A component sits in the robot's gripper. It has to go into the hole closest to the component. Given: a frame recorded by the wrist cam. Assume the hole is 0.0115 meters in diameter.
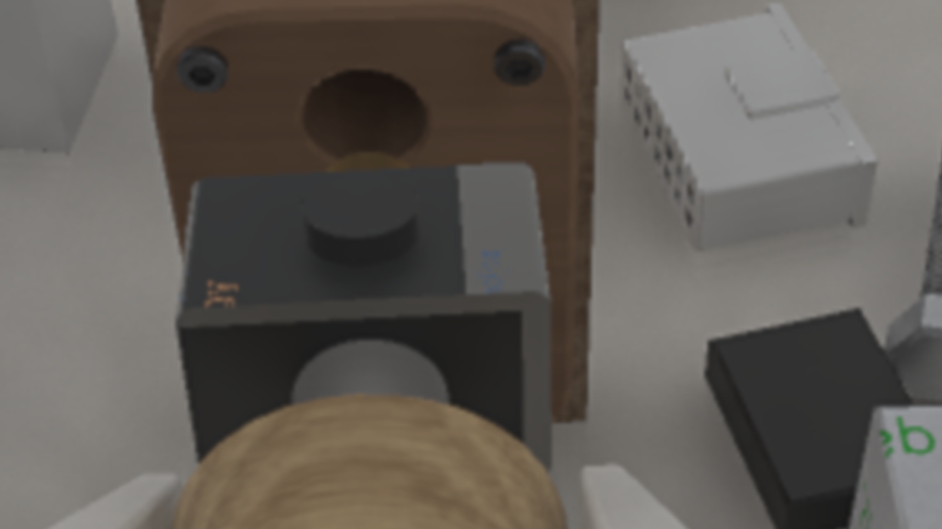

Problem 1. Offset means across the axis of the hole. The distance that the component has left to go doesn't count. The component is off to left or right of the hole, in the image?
Right
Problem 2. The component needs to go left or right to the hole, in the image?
Left
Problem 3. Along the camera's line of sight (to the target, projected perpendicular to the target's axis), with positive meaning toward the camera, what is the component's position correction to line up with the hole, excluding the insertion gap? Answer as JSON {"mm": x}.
{"mm": -1.3}
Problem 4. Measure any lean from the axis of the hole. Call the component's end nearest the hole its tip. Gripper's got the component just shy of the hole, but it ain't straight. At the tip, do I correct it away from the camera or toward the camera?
Toward
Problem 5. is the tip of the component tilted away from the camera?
yes
